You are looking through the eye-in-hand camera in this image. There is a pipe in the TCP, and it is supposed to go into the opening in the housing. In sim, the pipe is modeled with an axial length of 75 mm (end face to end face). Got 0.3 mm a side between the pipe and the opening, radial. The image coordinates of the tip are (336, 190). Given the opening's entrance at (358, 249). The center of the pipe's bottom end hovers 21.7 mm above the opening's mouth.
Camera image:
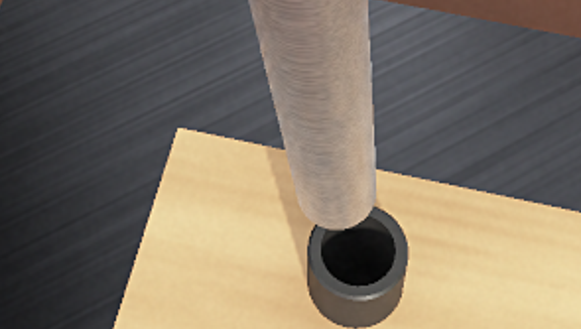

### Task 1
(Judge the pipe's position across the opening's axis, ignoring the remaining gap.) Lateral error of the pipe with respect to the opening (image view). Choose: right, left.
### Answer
Left
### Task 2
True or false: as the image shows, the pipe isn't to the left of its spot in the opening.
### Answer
False
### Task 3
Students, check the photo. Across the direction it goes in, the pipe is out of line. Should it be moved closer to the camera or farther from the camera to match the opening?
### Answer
Farther
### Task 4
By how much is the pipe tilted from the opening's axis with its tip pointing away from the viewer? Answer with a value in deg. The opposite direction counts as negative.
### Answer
7
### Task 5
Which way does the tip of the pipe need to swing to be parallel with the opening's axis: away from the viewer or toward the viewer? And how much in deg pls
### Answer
Toward, 7 degrees
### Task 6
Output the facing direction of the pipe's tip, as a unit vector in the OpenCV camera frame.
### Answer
[0.08, 0.47, 0.88]
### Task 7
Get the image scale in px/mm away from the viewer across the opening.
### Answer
7.0
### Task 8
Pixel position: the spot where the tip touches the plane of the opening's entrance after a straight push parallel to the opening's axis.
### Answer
(333, 255)
